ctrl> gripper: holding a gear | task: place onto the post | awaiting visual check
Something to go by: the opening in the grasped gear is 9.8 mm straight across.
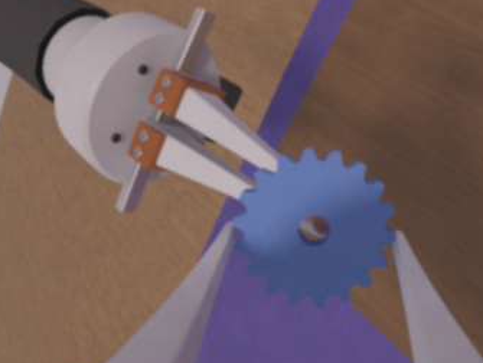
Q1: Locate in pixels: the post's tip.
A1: (322, 223)
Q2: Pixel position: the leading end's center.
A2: (314, 224)
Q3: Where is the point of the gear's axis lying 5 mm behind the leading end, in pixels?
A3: (314, 227)
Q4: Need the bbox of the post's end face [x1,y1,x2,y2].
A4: [314, 216, 330, 231]
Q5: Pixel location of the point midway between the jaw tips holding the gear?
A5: (314, 233)
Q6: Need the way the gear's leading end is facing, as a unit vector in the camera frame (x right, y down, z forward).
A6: [0.04, -0.01, 1.00]
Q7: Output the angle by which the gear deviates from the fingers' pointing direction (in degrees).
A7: 17°
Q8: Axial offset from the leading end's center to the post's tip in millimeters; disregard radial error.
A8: Can't tell exactly when looking along the axis: roughly 0 to 16 mm. A side view would settle it.
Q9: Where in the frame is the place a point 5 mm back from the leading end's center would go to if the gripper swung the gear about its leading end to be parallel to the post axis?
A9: (311, 227)
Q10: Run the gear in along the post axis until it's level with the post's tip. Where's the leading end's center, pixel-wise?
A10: (321, 219)
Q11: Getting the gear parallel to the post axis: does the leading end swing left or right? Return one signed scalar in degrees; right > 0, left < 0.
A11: 10
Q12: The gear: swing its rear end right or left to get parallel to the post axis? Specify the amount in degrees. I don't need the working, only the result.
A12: Left, 10°
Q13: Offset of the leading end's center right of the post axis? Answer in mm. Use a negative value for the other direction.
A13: -0.5
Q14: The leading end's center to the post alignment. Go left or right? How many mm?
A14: Right, 0.5 mm
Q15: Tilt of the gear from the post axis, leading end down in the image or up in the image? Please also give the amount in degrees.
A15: 0°
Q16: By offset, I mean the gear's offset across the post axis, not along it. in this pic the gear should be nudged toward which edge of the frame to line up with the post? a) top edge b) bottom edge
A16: b
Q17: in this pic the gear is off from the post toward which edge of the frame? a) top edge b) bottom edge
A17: a
